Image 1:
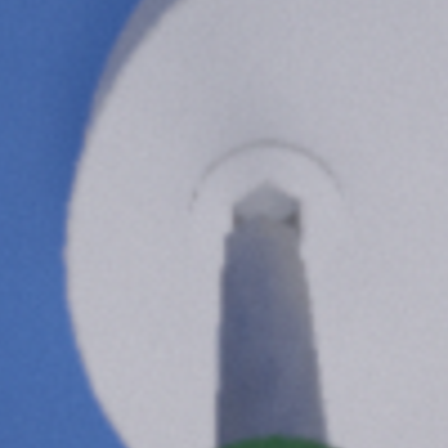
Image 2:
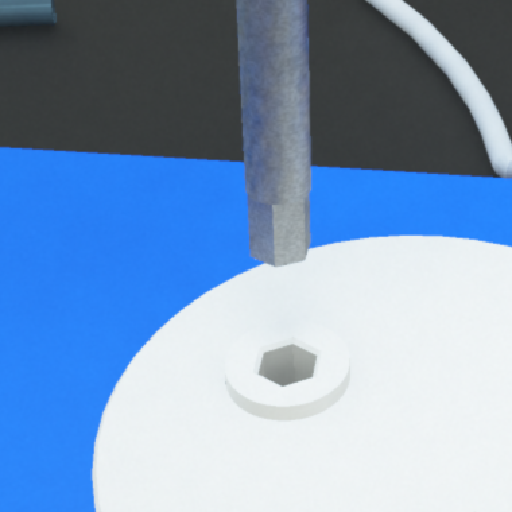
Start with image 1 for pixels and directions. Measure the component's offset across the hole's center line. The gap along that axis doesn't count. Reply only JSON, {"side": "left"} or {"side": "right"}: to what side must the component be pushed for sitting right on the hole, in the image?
{"side": "right"}

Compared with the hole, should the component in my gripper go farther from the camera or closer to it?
It should go farther from the camera.

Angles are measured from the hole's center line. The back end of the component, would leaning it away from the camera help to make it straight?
Yes
